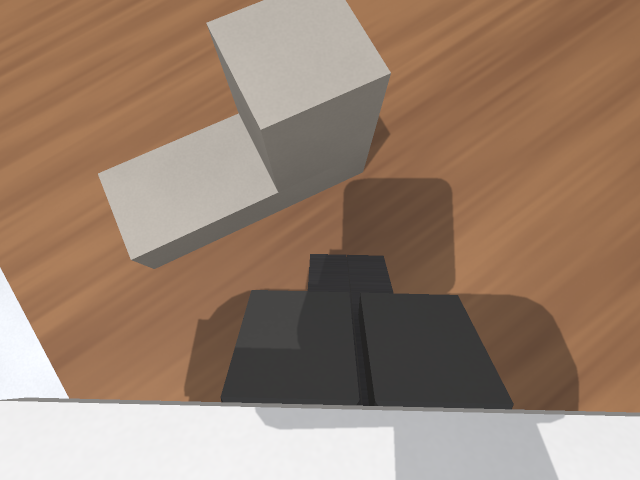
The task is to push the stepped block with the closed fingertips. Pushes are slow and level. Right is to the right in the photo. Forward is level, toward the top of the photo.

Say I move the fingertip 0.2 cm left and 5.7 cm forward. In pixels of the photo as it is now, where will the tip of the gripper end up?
(335, 109)

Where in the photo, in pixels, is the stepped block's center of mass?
(265, 140)

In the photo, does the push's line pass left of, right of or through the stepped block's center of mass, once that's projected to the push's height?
Right of it

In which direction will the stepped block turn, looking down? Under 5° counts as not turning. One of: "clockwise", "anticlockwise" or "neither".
anticlockwise

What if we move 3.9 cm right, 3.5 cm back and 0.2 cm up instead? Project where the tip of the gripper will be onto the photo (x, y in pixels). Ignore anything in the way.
(498, 424)

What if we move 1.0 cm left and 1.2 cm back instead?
(309, 331)

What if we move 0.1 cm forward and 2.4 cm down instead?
(339, 292)
